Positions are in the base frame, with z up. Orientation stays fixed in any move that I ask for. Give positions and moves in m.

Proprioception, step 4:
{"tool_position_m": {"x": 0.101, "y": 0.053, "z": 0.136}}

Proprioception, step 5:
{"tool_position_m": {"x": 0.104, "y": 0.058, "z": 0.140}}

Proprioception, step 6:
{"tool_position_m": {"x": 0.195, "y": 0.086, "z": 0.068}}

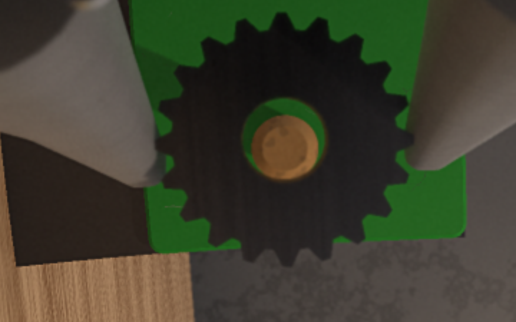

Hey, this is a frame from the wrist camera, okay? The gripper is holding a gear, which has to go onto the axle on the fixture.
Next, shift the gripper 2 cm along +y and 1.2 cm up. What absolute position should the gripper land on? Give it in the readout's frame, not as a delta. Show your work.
Now at {"x": 0.195, "y": 0.086, "z": 0.068}
Move by {"x": 0.000, "y": 0.020, "z": 0.012}
x: 0.195 + 0.000 = 0.195
y: 0.086 + 0.020 = 0.106
z: 0.068 + 0.012 = 0.080
Final answer: {"x": 0.195, "y": 0.106, "z": 0.080}

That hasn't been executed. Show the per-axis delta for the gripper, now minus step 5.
{"x": 0.091, "y": 0.028, "z": -0.072}
